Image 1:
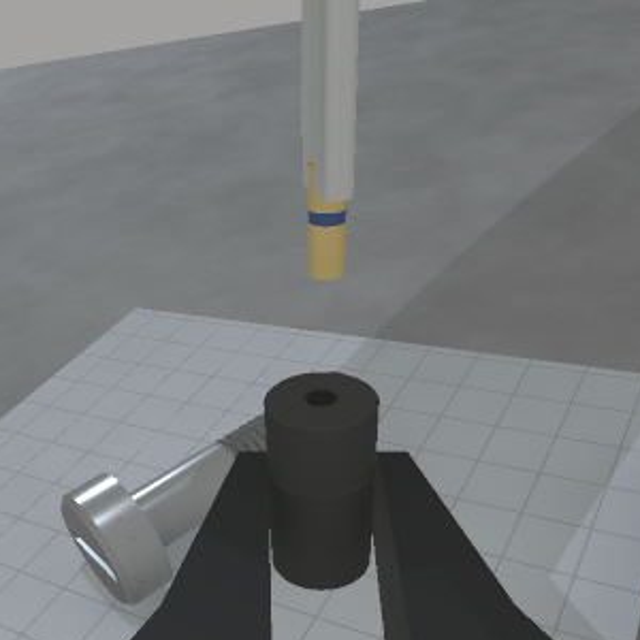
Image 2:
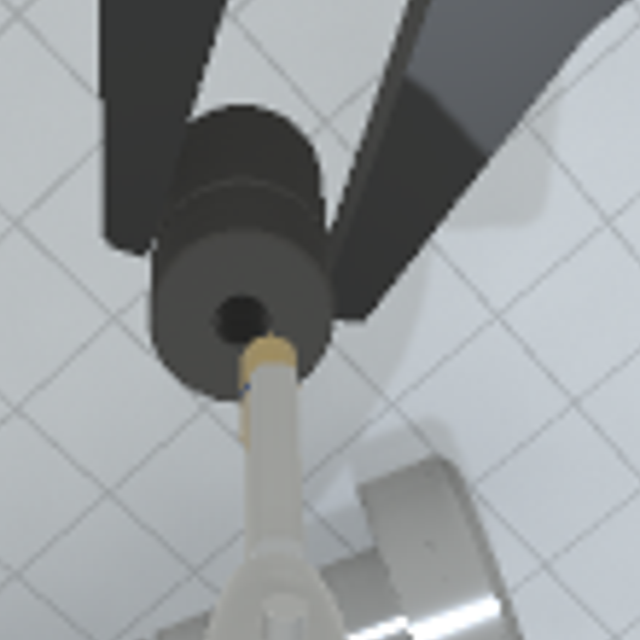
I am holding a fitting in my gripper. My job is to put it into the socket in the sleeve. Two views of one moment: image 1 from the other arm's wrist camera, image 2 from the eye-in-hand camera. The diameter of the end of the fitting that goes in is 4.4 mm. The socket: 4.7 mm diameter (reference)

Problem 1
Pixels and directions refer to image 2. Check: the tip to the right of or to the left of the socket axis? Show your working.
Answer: Tip at (269,359), socket at (241,320)
Gap along the axis ≈ 21.4 mm
Pushed straight in, it lands at (265,250)
Its miss has a component of 25.8 px right
Scale that way ≈ 11.13 px/mm
Offset = 25.8 / 11.13 = 2.3 mm
Final answer: Right

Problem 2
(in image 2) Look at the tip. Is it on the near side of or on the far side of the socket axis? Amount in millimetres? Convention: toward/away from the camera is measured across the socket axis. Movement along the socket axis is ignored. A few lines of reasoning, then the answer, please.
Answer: Image 2: tip at (269,359), socket at (241,320)
Image 1: tip at (326,273), socket at (321,397)
Let g be the gap along the axis, d the offset away from image 2's camera, and s the offset to the right in image 2
s ≈ 2.3 mm
In image 2 it looks 3.1 mm out along the axis: 0.43 g + 0.9 d - 0.01 s = 3.1
In image 1 it looks 15.1 mm out along the axis: 0.87 g + 0.45 d - 0.2 s = 15.1
Solving: g = 21.4 mm, d = -6.7 mm
Final answer: 6.7 mm to the near side
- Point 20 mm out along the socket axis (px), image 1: (321,263)
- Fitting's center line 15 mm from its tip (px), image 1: (327,139)
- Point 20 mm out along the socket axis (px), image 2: (242,426)
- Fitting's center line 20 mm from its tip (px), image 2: (272,485)
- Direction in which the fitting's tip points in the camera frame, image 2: [0.05, -0.63, 0.77]
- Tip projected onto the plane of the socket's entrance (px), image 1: (325,423)
